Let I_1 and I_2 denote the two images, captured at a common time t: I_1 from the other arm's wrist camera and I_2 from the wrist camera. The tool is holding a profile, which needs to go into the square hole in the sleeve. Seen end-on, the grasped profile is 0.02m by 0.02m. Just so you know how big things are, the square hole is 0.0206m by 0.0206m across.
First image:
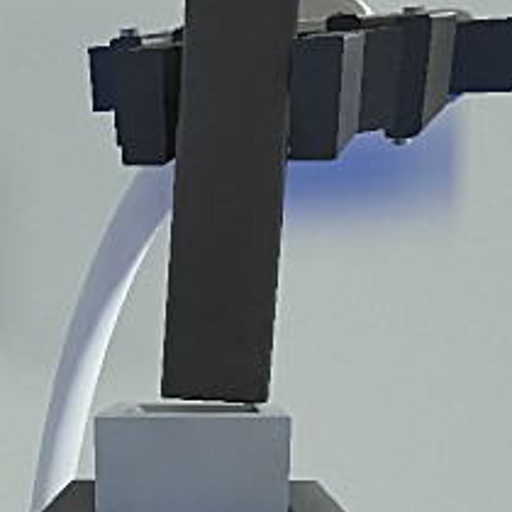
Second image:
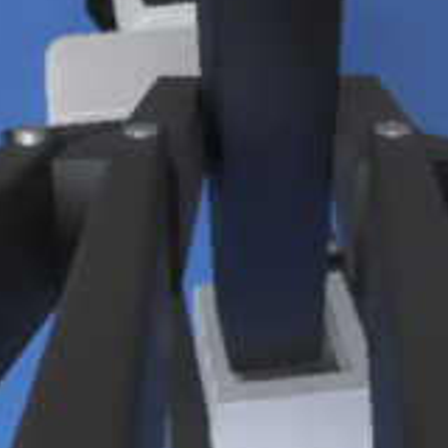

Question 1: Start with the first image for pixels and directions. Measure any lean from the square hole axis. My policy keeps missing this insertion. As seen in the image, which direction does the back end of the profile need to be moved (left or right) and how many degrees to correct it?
Left, 3.3 degrees

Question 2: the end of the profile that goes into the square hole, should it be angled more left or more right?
right

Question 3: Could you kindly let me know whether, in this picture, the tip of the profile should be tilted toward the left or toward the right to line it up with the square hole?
The tip should be tilted toward the right.

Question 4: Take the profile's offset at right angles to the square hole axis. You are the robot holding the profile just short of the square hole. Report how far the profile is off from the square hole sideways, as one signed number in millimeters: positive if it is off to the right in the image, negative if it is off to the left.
+3.7 mm

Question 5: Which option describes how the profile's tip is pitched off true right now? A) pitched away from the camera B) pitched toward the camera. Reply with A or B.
B
